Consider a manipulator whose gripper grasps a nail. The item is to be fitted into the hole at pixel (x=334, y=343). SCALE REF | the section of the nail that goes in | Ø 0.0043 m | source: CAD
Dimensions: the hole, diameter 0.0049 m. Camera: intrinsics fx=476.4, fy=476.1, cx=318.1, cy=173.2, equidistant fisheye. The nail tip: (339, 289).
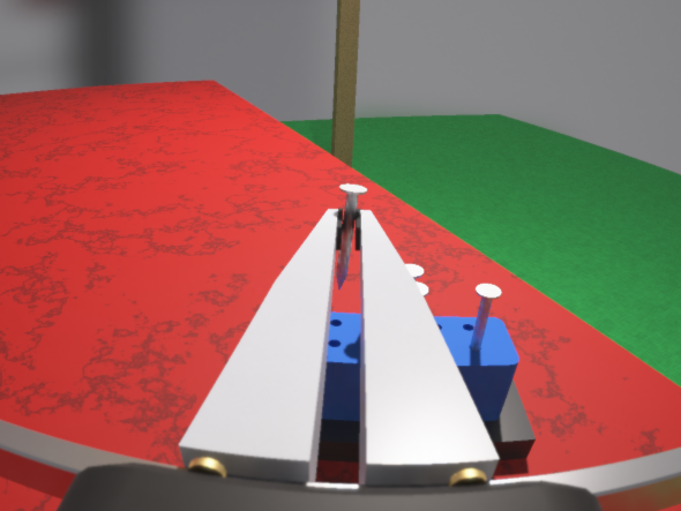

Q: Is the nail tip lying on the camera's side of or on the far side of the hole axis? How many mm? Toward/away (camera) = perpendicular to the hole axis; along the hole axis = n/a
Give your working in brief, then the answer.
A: Lower end at (339, 289), hole at (334, 343)
Gap along the axis ≈ 18.9 mm
Pushed straight in, it lands at (336, 330)
Its miss has a component of 13.4 px away from the camera
Scale that way ≈ 1.54 px/mm
Offset = 13.4 / 1.54 = 8.7 mm
=> 8.7 mm to the far side

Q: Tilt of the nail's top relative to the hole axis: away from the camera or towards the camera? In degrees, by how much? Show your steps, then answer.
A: If it were straight, the nail would be seen about 59° from end-on
It's seen about 62° from end-on
Its top leans 62 - 59 = 3° away from the camera, so its lower end points towards the camera
=> 3 degrees away
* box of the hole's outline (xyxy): [328, 339, 340, 347]
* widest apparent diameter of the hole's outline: 13 px
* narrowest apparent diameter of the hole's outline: 8 px
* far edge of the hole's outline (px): (334, 339)
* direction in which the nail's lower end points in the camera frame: [-0.11, 0.96, 0.24]
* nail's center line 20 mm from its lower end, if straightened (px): (342, 241)
